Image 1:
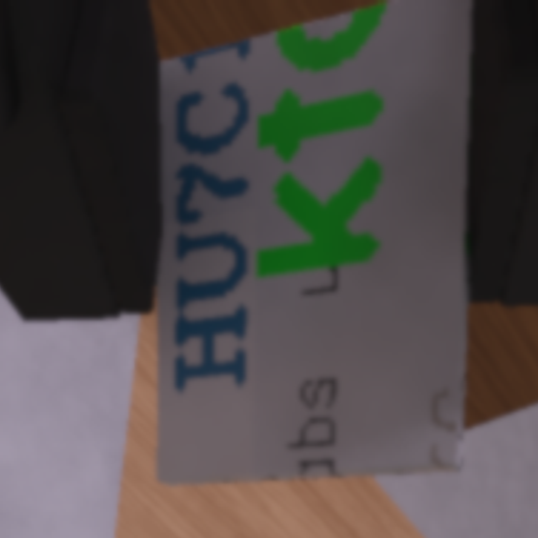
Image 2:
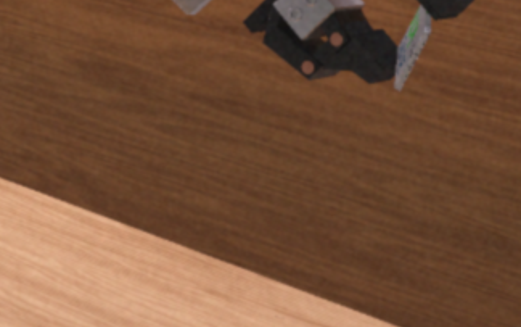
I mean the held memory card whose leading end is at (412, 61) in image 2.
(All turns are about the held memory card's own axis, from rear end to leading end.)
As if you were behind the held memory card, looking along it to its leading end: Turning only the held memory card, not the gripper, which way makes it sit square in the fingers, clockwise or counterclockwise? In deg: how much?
counterclockwise, 17.9°
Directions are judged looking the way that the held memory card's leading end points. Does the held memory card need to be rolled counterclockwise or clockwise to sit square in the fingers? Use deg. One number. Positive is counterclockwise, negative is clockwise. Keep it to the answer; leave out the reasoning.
17.9
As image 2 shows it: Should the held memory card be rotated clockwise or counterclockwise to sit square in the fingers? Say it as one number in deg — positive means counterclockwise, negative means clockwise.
-17.9
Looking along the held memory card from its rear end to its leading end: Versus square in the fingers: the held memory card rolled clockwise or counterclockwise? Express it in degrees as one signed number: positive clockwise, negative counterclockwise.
17.9
